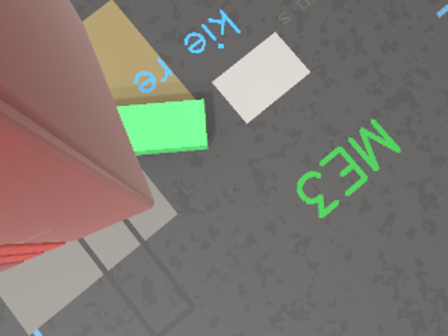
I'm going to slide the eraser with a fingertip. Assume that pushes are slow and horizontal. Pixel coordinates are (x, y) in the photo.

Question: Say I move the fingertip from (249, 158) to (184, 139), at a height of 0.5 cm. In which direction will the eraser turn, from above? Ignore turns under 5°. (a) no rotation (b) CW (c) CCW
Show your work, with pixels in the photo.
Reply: In the photo, it goes mostly left.
The center of mass is at (149, 129).
The push's line passes through the center of mass.
Pushing left, through the center of mass, slides it with almost no turn.
Answer: a
